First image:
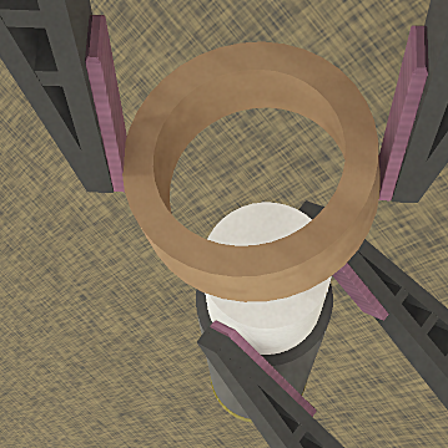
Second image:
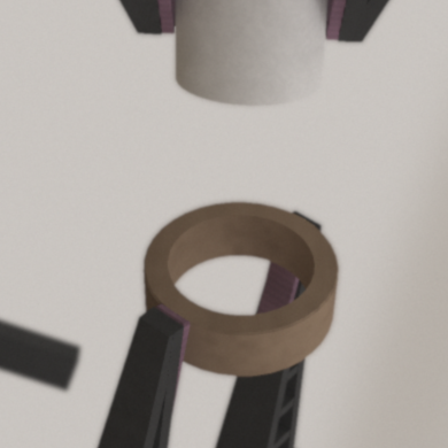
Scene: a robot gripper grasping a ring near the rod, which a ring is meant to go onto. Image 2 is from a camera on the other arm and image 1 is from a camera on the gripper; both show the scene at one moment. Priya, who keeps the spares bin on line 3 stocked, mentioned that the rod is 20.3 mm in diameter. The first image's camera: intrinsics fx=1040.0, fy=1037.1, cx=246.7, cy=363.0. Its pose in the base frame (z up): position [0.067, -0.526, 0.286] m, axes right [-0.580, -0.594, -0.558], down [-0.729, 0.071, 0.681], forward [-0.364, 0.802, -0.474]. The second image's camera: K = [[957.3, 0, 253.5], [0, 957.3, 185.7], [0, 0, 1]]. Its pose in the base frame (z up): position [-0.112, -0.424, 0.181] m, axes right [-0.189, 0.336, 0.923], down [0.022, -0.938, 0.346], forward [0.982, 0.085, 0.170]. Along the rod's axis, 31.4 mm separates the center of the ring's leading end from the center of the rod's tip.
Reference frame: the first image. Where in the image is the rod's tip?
(266,264)
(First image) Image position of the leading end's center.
(258,188)
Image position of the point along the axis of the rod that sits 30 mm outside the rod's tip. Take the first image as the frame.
(271,202)
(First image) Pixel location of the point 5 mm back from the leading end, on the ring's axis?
(253,171)
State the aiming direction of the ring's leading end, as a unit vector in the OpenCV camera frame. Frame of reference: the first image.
[0.14, 0.27, 0.95]
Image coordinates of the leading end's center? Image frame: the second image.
(241,261)
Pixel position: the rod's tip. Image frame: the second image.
(248,77)
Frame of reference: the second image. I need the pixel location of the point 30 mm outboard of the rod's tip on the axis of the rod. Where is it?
(241,261)
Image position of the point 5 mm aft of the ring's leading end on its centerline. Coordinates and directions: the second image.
(240,285)
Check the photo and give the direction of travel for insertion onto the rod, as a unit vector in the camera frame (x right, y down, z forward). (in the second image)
[0.04, -0.88, -0.46]
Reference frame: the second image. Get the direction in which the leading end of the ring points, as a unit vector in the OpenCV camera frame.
[0.03, -0.79, -0.62]
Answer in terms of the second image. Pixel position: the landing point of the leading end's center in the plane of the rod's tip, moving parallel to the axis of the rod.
(248,71)
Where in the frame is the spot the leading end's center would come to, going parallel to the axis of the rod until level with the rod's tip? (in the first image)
(256,256)
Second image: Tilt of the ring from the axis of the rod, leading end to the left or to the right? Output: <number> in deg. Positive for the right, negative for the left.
-0.1
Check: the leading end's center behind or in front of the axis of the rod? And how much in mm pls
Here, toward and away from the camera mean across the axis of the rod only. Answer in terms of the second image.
behind, 2 mm
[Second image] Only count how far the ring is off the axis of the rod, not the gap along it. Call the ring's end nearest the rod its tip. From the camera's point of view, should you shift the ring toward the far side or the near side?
The near side
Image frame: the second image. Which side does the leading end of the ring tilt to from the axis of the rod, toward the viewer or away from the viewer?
toward
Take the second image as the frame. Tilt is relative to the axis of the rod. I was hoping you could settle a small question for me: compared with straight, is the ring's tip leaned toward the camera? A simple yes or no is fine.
Yes
